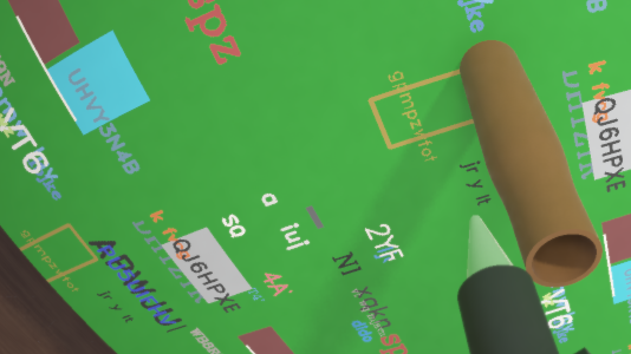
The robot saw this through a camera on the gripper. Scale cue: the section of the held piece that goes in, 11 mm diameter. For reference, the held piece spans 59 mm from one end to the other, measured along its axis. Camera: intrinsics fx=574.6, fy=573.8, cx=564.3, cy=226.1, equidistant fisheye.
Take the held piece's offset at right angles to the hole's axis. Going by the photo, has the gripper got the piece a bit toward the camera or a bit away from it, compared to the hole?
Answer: A bit toward the camera, 36.8 mm.

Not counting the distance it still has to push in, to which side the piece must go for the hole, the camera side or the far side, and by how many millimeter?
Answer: To the far side, 36.8 mm.

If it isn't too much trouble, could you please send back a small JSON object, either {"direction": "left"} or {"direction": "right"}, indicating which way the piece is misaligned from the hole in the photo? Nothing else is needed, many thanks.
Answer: {"direction": "left"}

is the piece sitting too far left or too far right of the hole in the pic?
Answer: too far left

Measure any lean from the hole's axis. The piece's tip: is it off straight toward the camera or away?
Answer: Toward, by 2°.

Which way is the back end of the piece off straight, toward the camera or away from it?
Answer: Away from the camera, by 2°.

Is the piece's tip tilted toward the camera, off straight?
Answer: Yes.
